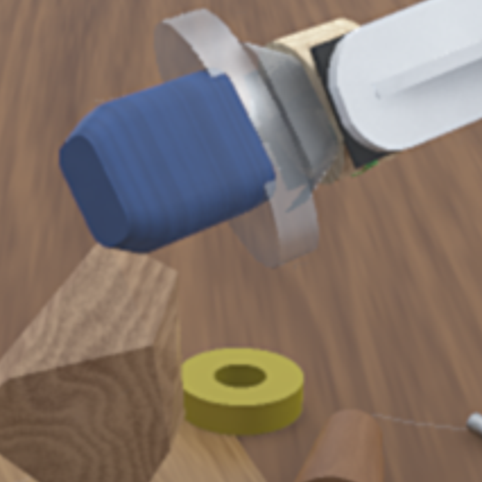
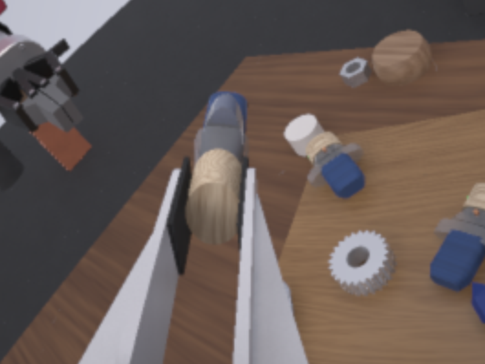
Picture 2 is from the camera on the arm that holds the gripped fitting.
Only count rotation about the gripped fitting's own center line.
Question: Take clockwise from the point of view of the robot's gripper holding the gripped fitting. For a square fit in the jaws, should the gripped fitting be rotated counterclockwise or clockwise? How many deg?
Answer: 8° counterclockwise
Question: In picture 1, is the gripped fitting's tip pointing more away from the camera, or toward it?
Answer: toward
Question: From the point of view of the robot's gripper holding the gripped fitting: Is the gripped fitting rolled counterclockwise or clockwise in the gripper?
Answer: clockwise
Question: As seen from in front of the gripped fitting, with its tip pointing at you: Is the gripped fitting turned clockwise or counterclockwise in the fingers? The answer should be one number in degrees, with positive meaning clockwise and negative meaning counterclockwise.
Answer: -8
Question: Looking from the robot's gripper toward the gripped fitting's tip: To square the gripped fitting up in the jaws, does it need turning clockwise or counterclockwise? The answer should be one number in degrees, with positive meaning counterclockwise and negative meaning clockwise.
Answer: +8
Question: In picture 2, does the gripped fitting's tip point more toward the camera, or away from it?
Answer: away
